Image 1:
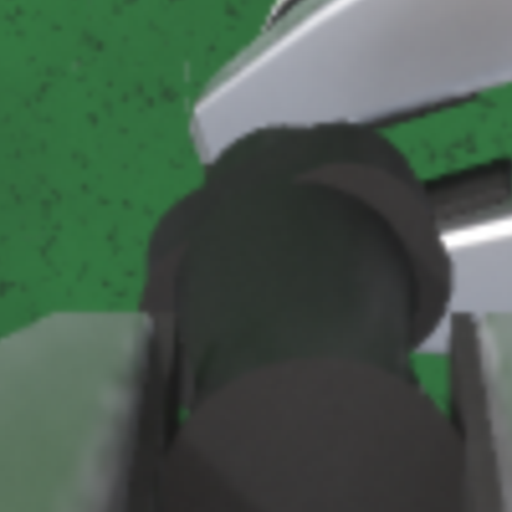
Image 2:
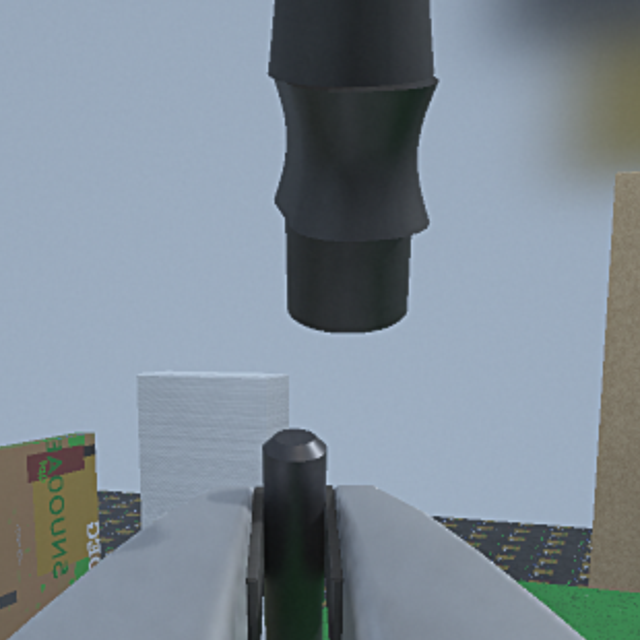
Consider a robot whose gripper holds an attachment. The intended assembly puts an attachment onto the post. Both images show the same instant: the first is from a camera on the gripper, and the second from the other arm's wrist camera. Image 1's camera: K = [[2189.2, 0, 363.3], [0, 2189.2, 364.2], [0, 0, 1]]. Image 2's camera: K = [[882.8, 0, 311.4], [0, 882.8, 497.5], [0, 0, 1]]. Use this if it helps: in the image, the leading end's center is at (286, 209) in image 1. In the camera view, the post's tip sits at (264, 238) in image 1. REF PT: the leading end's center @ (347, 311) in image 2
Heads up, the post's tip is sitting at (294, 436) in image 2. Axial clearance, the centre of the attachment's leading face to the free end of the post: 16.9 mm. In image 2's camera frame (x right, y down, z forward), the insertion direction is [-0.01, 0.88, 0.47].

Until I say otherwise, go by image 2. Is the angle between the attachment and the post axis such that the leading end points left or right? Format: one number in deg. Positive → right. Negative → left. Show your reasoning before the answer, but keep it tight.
Leading end at (347, 311)
20 mm back along its center line: (350, 108)
If it were straight, that would be at (353, 105)
The difference has a component of 4.2 px left
At about 10.58 px/mm, that's 4.2 / 10.58 = 0.4 mm
Its rear end leans asin(0.4 / 20) = 1° that way, so its leading end points right
=> 1
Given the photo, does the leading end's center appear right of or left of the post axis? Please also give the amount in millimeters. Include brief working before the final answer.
Leading end at (347, 311), post at (294, 436)
Gap along the axis ≈ 16.9 mm
Pushed straight on, it lands at (342, 455)
Its miss has a component of 48.0 px right
Scale that way ≈ 8.5 px/mm
Offset = 48.0 / 8.5 = 5.6 mm
=> 5.6 mm right
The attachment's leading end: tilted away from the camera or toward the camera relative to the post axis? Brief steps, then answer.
If it were straight, the attachment would be seen about 74° from end-on
It's seen about 68° from end-on
Its rear end leans 74 - 68 = 6° toward the camera, so its leading end points away from the camera
=> away
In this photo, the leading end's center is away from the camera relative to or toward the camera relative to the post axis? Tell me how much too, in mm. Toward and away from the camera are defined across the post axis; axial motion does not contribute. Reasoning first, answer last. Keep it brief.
Image 2: leading end at (347, 311), post at (294, 436)
Image 1: leading end at (286, 209), post at (264, 238)
Let g be the gap along the axis, d the offset away from image 2's camera, and s the offset to the right in image 2
s ≈ 5.6 mm
In image 2 it looks 13.3 mm out along the axis: 0.91 g + 0.41 d - 0.01 s = 13.3
In image 1 it looks 0.9 mm across the axis (right is positive): -0.82 d - 0.57 s = 0.9
Solving: g = 16.9 mm, d = -5.0 mm
=> 5.0 mm toward
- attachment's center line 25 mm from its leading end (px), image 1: (296, 309)
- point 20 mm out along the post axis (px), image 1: (239, 312)
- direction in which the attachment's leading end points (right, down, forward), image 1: [-0.06, -0.31, 0.95]
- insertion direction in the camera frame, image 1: [0.04, -0.32, 0.95]
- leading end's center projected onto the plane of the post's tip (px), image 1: (302, 155)
